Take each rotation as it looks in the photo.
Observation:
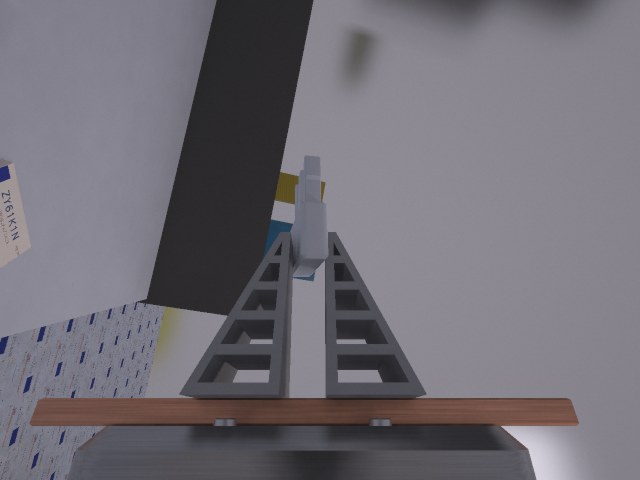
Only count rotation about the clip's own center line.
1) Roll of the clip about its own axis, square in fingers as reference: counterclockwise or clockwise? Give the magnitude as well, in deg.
12 deg clockwise

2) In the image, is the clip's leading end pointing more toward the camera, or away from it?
Away

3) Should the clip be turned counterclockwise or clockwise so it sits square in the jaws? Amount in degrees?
12 deg counterclockwise
